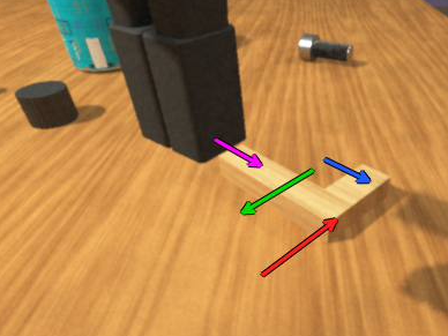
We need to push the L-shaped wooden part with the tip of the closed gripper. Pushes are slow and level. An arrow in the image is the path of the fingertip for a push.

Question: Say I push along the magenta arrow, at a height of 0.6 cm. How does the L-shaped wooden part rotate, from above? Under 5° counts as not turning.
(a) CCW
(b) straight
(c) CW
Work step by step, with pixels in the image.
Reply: The push goes from [216, 140] to [259, 164].
In the image, it goes mostly right.
The center of mass is at [300, 189].
The push's line passes through the center of mass.
Pushing right, through the center of mass, slides it with almost no turn.
Answer: b
